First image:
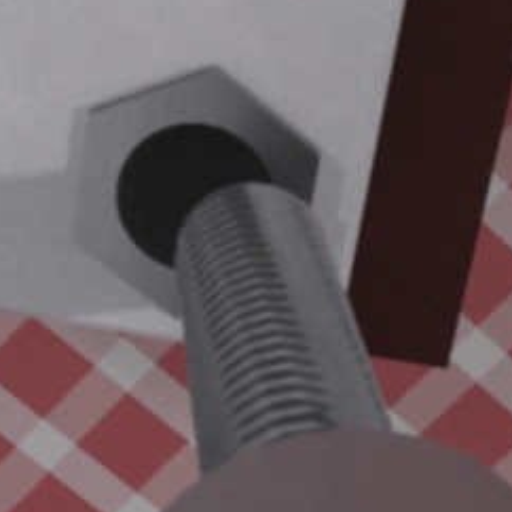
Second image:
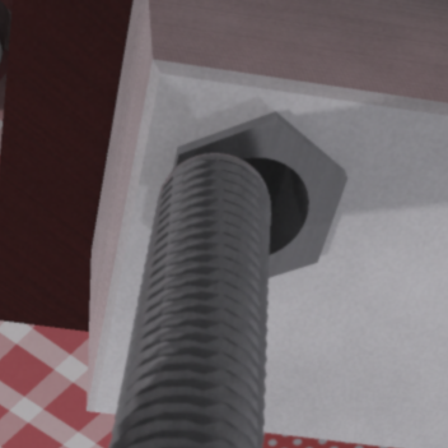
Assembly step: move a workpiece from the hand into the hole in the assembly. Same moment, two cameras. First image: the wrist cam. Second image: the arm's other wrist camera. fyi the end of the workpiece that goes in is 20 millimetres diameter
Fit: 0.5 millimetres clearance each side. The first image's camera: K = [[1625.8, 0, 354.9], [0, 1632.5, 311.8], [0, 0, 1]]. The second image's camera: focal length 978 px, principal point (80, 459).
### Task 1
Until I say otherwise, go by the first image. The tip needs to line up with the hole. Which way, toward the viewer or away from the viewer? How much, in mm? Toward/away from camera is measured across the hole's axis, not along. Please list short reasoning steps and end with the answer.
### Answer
The first image: tip at (250, 251), hole at (194, 199)
The second image: tip at (213, 203), hole at (251, 210)
Let g be the gap along the axis, d the offset away from the first image's camera, and s the offset to the right in the first image
s ≈ 8.3 mm
In the first image it looks 5.0 mm out along the axis: 0.34 g + 0.94 d - 0.05 s = 5.0
In the second image it looks -2.8 mm out along the axis: 0.51 g - 0.78 d - 0.36 s = -2.8
Solving: g = 5.9 mm, d = 3.6 mm
So: toward, 3.6 mm
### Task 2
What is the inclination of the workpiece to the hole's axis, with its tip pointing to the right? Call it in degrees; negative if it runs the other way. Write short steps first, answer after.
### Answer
Tip at (250, 251)
50 mm back along its center line: (291, 428)
If it were straight, that would be at (228, 428)
The difference has a component of 62.4 px to the right
At about 9.78 px/mm, that's 62.4 / 9.78 = 6.4 mm
Its rear end leans asin(6.4 / 50) = 7° that way, so its tip points to the left
So: -7
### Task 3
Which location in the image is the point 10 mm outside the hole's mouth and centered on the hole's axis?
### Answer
(188, 225)
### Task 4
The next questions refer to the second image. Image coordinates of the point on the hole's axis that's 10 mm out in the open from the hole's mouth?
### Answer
(256, 240)
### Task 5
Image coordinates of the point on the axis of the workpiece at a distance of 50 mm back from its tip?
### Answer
(193, 384)
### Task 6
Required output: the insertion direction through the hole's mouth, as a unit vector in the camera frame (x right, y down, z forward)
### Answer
[0.02, -0.70, 0.72]
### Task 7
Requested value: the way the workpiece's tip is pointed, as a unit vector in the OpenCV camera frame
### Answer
[0.15, -0.69, 0.71]
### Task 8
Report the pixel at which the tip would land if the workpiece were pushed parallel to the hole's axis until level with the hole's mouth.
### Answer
(211, 186)
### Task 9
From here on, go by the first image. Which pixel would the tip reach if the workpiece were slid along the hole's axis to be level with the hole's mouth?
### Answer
(252, 235)
